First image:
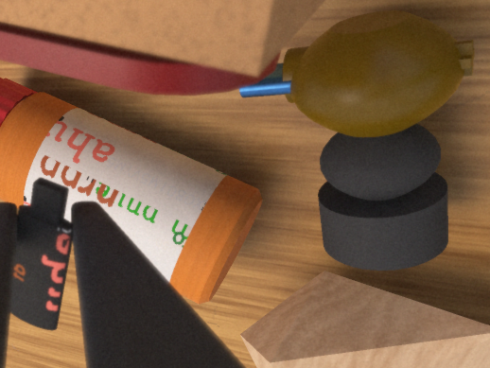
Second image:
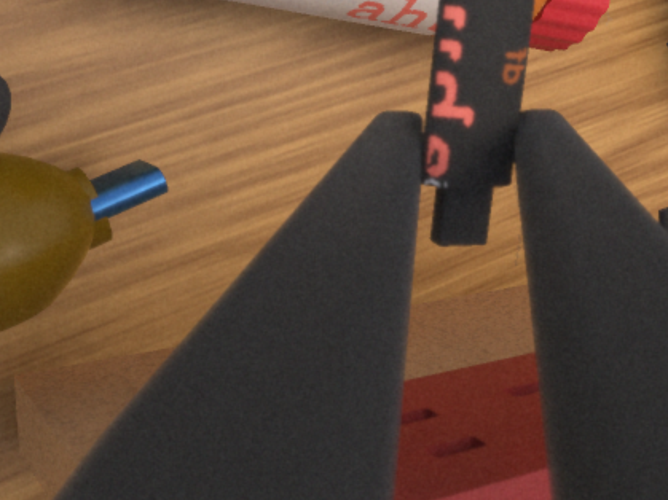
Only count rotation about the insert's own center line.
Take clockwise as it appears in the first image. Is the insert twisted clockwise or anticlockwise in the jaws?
Clockwise

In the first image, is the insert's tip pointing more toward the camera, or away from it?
Toward

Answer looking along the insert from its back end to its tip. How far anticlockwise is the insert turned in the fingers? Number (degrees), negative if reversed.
30

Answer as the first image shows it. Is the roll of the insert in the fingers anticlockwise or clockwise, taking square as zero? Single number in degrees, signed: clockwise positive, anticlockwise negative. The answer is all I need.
30
